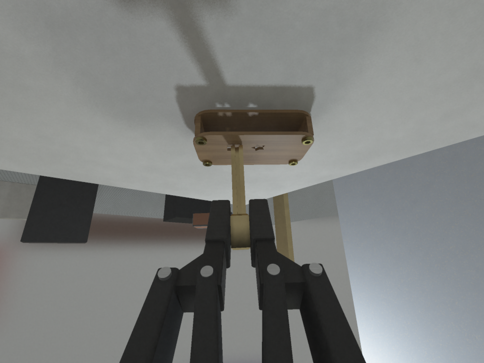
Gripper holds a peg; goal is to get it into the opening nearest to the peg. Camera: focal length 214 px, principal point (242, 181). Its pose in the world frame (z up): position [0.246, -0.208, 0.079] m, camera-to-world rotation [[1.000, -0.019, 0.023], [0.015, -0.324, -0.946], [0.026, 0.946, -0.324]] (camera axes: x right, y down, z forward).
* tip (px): (236, 147)
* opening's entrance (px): (233, 147)
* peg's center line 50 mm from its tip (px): (240, 232)
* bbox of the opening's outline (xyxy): [226, 144, 239, 150]
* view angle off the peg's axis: 65 degrees
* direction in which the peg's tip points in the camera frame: [-0.04, -0.96, 0.28]
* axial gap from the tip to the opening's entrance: 1.4 mm
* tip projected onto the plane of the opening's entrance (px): (236, 145)
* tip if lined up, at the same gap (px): (233, 149)
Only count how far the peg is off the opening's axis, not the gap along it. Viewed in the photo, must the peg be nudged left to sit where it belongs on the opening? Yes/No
Yes
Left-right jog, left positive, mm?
2.1 mm
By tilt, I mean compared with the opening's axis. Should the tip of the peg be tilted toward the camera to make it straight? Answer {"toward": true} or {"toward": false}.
{"toward": false}
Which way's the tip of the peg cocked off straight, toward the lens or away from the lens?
Toward
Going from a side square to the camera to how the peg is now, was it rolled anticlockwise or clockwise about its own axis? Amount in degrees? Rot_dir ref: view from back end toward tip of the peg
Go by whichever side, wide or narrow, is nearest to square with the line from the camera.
Can't tell exactly from this view: somewhere between 25 degrees clockwise and 16 degrees anticlockwise. A closer look or another angle would help.
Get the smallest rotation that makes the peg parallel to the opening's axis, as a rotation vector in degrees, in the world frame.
[-2, -1, 0]
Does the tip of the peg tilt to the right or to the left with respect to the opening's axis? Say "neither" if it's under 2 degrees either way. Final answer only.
neither
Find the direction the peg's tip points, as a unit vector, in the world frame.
[-0.02, 0.04, -1.00]
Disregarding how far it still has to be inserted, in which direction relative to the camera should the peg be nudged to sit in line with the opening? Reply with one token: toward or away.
away
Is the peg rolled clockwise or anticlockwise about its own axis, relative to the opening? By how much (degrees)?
Hard to tell from this view: somewhere between 27 degrees clockwise and 13 degrees anticlockwise. A closer look or another angle would help.
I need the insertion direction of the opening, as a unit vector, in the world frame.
[0.00, 0.00, -1.00]
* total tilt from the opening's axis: 3 degrees
